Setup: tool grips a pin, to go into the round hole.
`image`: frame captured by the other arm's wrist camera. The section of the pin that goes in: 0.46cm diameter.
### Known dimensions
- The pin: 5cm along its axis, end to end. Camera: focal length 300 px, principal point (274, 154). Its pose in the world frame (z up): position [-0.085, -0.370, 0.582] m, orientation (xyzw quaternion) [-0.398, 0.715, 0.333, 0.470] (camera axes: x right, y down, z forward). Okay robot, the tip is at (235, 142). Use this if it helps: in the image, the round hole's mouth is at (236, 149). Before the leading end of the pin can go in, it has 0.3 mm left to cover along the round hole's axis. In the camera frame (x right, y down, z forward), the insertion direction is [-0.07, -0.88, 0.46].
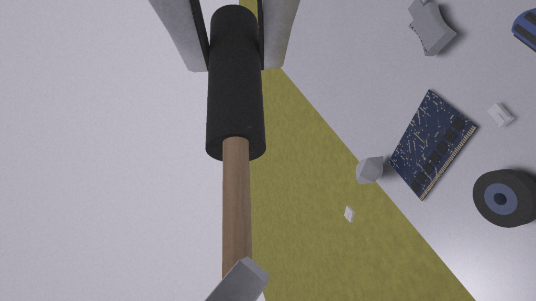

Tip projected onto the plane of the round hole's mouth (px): (235, 141)
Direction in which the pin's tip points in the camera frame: [-0.06, -0.91, 0.40]
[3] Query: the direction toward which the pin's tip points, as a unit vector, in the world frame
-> [0.98, -0.06, -0.17]
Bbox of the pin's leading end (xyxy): [222, 136, 248, 148]
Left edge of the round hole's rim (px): (221, 149)
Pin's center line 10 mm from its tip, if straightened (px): (236, 195)
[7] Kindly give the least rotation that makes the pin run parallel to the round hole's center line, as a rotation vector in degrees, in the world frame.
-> [1, 1, 4]
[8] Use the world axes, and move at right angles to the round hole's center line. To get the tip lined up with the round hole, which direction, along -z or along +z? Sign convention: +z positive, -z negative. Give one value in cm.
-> -0.05
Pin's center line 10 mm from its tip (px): (236, 196)
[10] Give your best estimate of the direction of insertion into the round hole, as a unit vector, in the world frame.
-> [0.98, 0.00, -0.18]
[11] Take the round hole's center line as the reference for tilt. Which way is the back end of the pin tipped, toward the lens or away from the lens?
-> Away from the lens
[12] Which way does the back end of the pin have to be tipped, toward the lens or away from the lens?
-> Toward the lens
